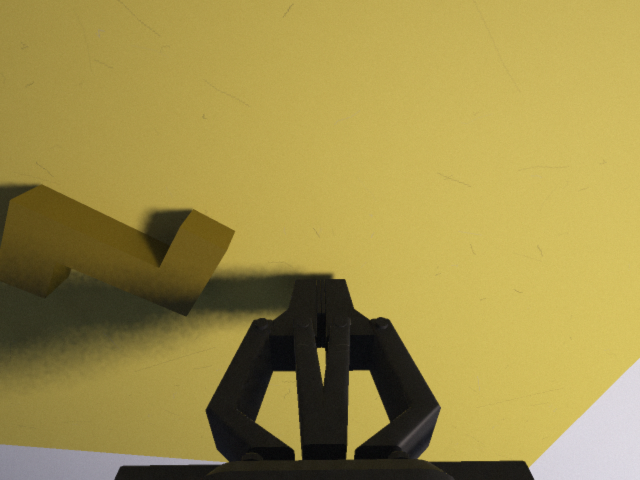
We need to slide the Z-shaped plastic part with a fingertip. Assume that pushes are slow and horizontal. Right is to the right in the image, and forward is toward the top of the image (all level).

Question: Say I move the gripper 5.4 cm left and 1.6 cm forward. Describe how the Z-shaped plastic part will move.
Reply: It slides along with almost no turn.

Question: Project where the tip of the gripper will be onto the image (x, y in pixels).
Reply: (195, 268)

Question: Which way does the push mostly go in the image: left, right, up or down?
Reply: left

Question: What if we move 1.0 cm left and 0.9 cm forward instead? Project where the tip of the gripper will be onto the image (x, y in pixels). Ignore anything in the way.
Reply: (297, 280)

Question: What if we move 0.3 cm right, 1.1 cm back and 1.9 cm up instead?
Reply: (328, 345)

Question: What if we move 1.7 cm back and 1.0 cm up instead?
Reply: (320, 338)

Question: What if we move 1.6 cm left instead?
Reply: (286, 296)
